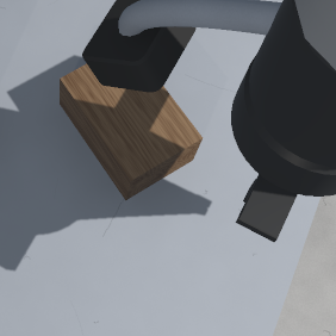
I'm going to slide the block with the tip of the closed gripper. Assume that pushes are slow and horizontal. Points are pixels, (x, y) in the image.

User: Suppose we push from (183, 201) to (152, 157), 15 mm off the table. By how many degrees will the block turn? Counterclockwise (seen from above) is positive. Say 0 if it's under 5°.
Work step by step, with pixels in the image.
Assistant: In the image, it goes mostly up.
The center of mass is at (127, 119).
The push's line passes through the center of mass.
Pushing up, through the center of mass, slides it with almost no turn.
Answer: 0
